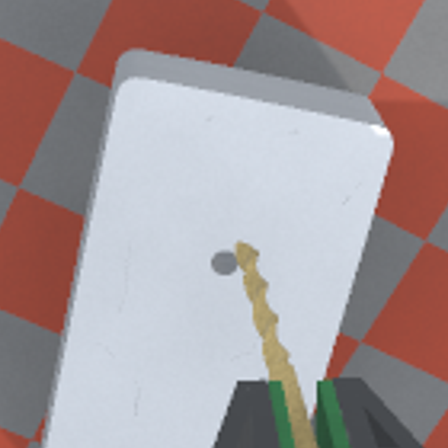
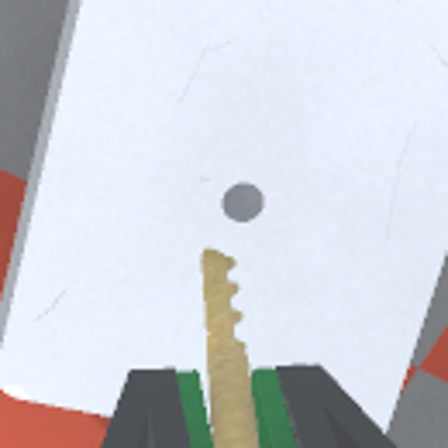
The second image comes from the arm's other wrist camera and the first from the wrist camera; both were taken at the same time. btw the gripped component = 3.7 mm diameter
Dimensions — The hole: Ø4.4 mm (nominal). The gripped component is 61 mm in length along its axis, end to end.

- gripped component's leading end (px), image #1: (245, 248)
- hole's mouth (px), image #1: (224, 263)
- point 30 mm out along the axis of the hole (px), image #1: (240, 351)
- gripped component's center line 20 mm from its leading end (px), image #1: (265, 317)
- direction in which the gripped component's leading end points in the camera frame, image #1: [-0.08, -0.60, 0.79]
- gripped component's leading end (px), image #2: (218, 259)
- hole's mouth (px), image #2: (243, 202)
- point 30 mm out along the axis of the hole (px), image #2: (273, 316)
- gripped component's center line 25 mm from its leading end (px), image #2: (225, 333)
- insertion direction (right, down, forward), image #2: [0.03, -0.45, 0.89]
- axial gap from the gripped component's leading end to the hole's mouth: 5 mm
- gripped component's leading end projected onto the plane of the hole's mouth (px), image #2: (214, 243)
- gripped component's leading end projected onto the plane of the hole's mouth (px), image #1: (243, 236)

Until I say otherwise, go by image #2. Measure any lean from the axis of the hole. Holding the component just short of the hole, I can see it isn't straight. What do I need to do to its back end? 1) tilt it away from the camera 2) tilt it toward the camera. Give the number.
1

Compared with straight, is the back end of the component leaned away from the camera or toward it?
Toward the camera

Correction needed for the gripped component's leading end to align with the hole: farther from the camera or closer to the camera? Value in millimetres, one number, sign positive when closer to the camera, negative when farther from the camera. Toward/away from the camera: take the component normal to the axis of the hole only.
4

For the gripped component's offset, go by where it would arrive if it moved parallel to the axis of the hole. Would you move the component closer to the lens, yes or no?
Yes

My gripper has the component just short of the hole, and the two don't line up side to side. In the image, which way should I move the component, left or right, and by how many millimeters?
Right, 4 mm

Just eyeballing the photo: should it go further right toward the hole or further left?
It should go further right.
